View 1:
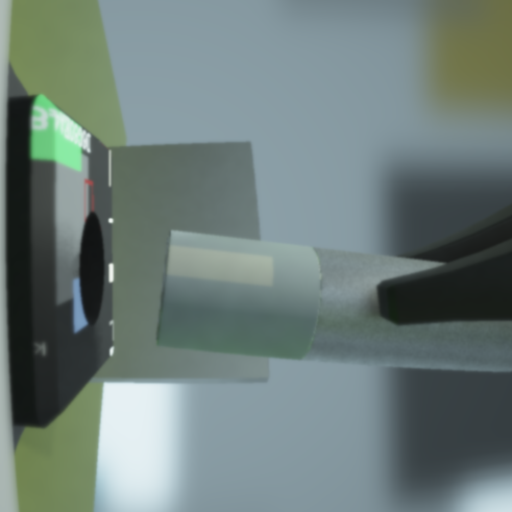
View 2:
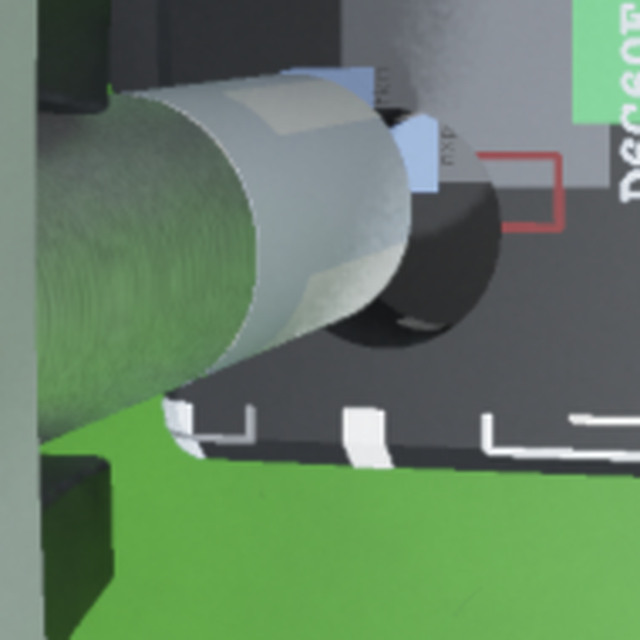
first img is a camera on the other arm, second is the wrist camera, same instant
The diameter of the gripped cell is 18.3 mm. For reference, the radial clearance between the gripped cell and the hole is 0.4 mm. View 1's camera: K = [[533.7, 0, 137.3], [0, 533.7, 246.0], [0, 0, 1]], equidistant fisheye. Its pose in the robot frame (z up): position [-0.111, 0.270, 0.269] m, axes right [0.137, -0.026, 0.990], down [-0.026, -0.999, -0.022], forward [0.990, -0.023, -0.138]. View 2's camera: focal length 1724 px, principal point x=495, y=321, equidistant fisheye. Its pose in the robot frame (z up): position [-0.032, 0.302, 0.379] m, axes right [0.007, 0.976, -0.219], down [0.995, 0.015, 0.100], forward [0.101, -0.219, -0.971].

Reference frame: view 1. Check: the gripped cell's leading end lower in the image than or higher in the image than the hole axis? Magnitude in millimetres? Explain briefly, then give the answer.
Leading end at x=161, y=288, hole at x=93, y=268
Gap along the axis ≈ 11.6 mm
Pushed straight in, it lands at x=89, y=287
Its miss has a component of 18.6 px down in the image
Scale that way ≈ 6.14 px/mm
Offset = 18.6 / 6.14 = 3.0 mm
Answer: 3.0 mm lower

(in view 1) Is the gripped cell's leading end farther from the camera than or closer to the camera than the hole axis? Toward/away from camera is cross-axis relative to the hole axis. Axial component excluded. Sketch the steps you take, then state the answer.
View 1: leading end at x=161, y=288, hole at x=93, y=268
View 2: leading end at x=297, y=199, hole at x=383, y=228
Let g be the gap along the axis, d the offset away from view 1's camera, and s the offset downward in view 1
s ≈ 3.0 mm
In view 1 it looks 10.8 mm out along the axis: 0.98 g + 0.22 d = 10.8
In view 2 it looks -3.0 mm across the axis (down is positive): 0.97 d - 0.23 s = -3.0
Solving: g = 11.6 mm, d = -2.4 mm
Answer: Closer

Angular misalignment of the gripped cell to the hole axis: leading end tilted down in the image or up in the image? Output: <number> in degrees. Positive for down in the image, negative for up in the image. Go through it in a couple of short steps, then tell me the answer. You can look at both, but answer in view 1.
Leading end at x=161, y=288
50 mm back along its center line: x=446, y=316
If it were straight, that would be at x=461, y=285
The difference has a component of 31.8 px down in the image
At about 5.9 px/mm, that's 31.8 / 5.9 = 5.4 mm
Its back end leans asin(5.4 / 50) = 6° that way, so its leading end points up in the image
Answer: -6

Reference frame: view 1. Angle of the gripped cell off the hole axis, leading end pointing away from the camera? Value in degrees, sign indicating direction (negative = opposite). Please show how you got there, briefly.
If it were straight, the gripped cell would be seen about 85° from end-on
It's seen about 90° from end-on
Its back end leans 90 - 85 = 5° farther from the camera, so its leading end points closer to the camera
Answer: -5
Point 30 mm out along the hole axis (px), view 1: x=276, y=269
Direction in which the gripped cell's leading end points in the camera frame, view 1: [-0.99, -0.11, 0.05]
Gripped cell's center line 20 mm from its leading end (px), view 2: x=152, y=238
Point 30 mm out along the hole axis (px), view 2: x=237, y=251
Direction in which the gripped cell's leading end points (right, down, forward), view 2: [0.35, -0.18, 0.92]
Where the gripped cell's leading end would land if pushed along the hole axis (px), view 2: x=349, y=194
